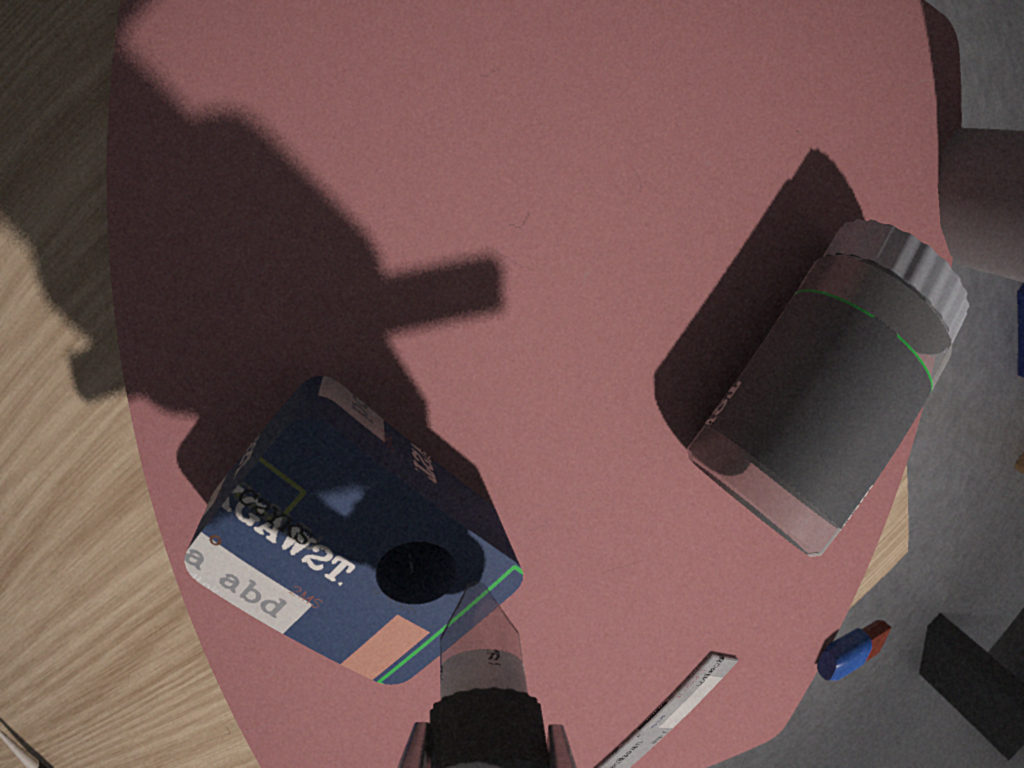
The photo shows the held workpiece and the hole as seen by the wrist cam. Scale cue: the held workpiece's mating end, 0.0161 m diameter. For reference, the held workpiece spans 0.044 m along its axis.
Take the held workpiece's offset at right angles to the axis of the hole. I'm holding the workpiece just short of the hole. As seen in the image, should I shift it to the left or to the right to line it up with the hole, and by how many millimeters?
To the left, 12.0 mm
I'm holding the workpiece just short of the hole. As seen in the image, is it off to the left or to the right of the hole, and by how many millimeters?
To the right, 12.0 mm
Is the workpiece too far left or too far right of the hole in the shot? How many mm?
Right, 12.0 mm
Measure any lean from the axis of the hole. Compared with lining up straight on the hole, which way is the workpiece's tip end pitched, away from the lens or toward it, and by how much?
Toward the lens, 8.6°
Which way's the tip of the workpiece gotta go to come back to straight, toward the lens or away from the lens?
Away
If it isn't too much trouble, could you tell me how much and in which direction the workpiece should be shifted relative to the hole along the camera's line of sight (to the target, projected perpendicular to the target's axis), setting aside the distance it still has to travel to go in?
5.5 mm toward the camera
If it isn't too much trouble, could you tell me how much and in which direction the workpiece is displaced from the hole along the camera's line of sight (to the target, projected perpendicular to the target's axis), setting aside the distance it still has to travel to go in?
5.5 mm away from the camera
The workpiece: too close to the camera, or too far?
Too far
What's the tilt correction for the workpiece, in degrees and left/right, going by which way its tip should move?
9.5° left
